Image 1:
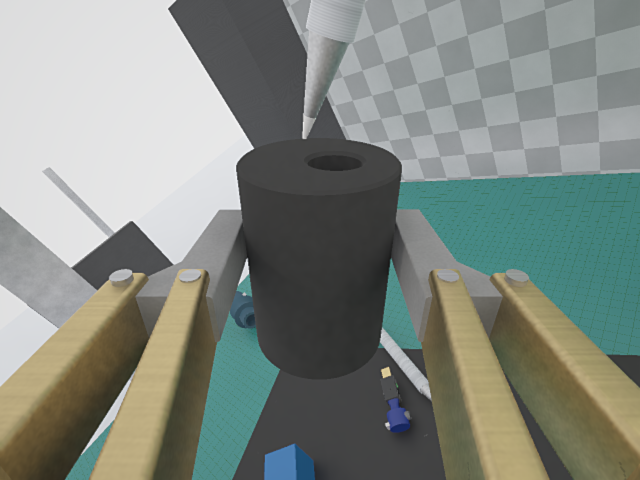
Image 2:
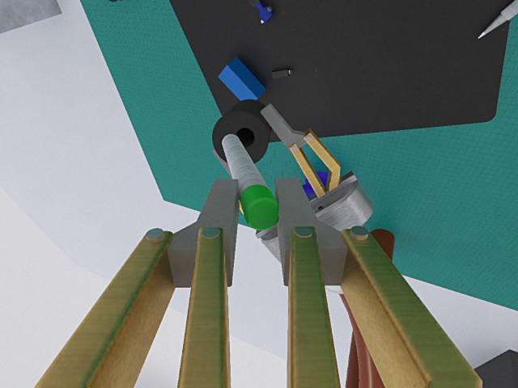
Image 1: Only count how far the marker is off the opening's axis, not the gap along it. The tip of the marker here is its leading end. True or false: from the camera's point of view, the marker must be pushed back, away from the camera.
False
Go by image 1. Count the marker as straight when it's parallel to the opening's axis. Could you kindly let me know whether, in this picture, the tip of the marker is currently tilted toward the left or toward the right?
The tip is tilted toward the left.
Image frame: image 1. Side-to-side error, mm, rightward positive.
-8.8 mm
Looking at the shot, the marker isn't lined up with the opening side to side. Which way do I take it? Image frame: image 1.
Right
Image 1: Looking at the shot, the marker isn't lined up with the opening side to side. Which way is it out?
Left
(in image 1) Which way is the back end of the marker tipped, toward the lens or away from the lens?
Toward the lens
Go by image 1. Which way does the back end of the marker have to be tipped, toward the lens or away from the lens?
Away from the lens
